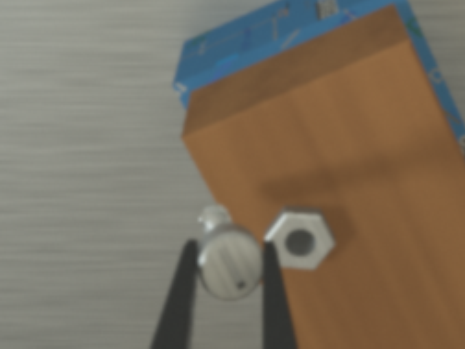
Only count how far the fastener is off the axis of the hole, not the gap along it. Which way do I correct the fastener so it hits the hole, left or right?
right
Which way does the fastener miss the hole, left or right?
left
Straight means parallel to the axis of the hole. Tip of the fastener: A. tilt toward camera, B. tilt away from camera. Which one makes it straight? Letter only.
A
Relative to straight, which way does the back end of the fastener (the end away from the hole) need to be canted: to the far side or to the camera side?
Far side
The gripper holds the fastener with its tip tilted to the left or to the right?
The tip is tilted to the left.
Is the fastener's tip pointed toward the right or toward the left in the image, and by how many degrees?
Toward the left, 10°
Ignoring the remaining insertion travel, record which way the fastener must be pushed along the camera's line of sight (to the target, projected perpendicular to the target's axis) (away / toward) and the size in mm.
Away, 6.7 mm
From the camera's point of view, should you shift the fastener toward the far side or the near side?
The far side
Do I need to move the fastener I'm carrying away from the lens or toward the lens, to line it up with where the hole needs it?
I need to move it away from the lens.
